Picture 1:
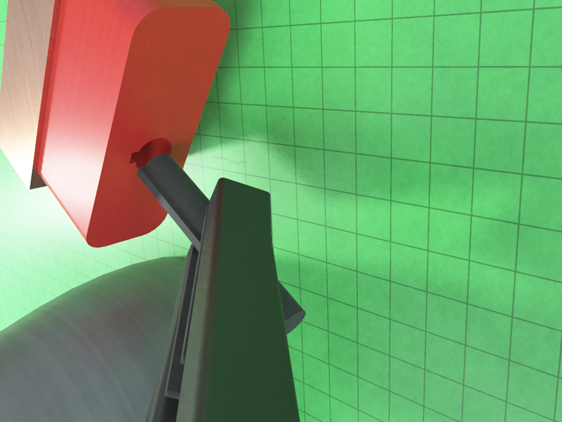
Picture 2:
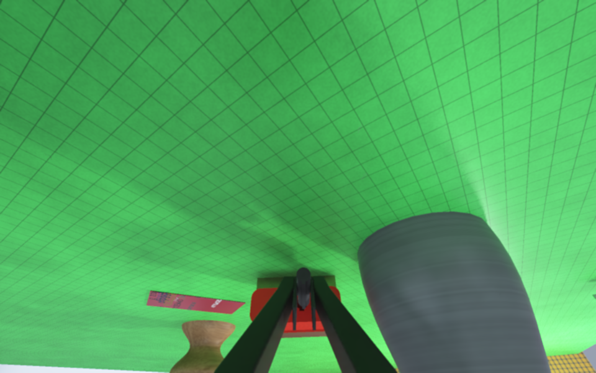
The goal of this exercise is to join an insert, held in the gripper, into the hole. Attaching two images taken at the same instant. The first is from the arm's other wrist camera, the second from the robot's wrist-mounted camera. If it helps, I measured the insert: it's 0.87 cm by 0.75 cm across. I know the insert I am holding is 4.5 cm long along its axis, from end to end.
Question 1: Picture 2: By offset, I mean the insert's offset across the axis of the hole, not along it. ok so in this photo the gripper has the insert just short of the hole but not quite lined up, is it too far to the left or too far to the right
too far to the right
